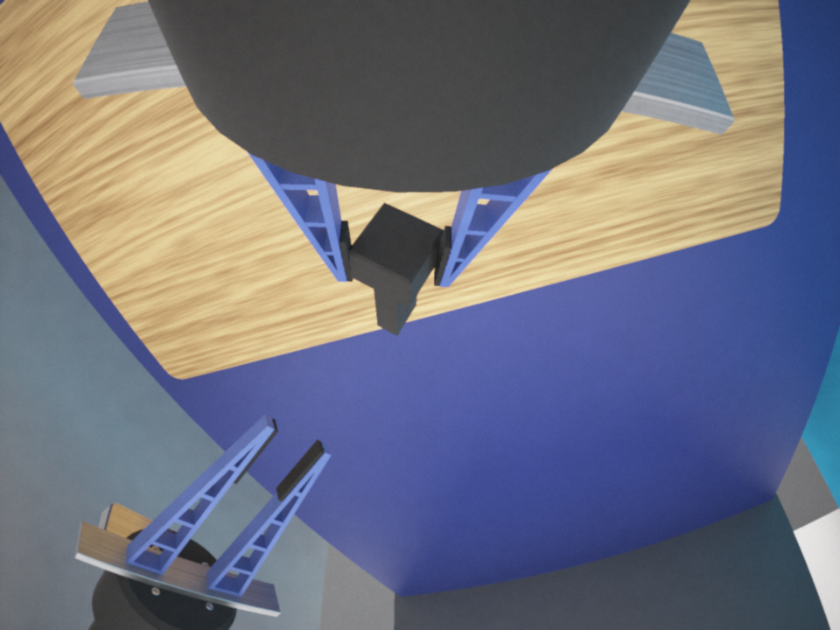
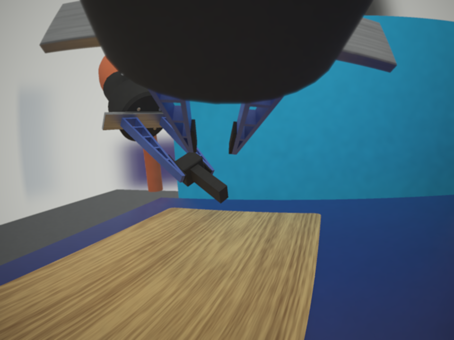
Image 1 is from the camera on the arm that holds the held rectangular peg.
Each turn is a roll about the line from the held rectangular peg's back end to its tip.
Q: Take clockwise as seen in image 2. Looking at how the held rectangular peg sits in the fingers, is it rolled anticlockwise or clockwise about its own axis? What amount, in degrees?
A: 28° anticlockwise
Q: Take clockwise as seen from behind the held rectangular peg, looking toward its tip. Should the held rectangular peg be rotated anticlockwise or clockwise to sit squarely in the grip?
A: Anticlockwise
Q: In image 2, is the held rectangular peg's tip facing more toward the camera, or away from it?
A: Toward
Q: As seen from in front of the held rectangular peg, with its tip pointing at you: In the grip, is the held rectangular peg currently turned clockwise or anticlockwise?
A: Anticlockwise
